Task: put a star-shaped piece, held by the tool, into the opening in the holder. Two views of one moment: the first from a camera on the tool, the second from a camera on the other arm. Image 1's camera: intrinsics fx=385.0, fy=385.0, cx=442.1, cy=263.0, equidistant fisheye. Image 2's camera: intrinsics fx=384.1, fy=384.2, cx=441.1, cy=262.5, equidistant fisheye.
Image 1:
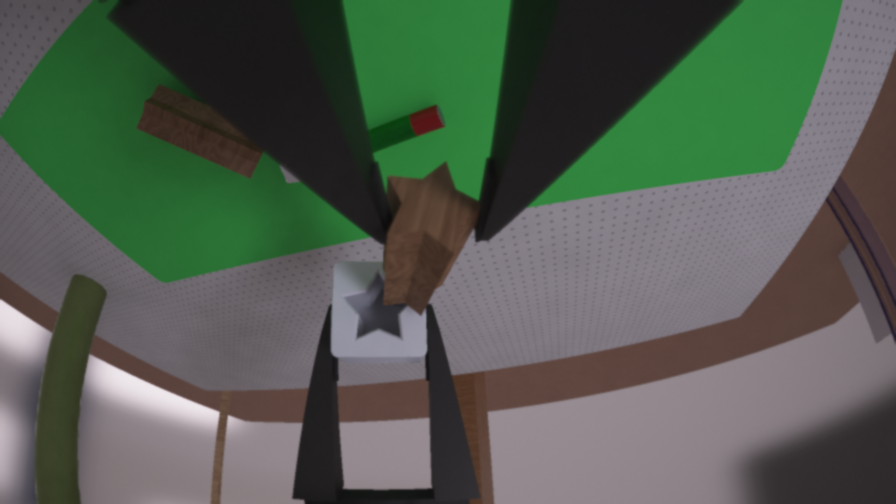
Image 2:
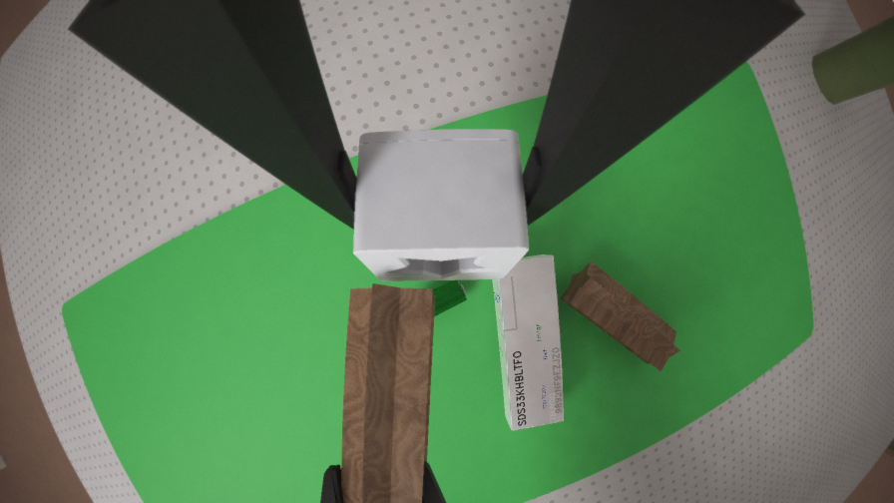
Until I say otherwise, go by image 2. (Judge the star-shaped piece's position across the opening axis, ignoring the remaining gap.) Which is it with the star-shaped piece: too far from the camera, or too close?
Too far from the camera, 10.0 mm.
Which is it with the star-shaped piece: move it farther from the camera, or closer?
Move it closer to the camera, 10.0 mm.
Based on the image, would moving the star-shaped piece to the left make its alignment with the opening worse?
Yes
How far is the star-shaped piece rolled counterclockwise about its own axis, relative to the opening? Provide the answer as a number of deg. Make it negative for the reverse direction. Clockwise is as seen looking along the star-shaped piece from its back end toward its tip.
-17
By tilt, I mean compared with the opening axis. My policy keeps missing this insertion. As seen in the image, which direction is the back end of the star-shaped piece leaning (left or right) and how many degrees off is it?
Left, 4 degrees
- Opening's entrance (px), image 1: (378, 307)
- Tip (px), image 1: (409, 286)
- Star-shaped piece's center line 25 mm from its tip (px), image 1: (414, 269)
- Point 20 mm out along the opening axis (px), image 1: (375, 297)
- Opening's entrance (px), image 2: (441, 268)
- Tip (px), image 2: (395, 290)
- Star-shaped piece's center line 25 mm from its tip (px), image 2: (391, 366)
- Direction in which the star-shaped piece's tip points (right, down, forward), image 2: [0.05, -0.98, 0.21]
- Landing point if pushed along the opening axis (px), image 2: (395, 274)
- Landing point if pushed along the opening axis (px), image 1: (409, 289)
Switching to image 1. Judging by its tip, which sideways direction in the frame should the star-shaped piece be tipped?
Right
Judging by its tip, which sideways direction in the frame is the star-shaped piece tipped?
Left
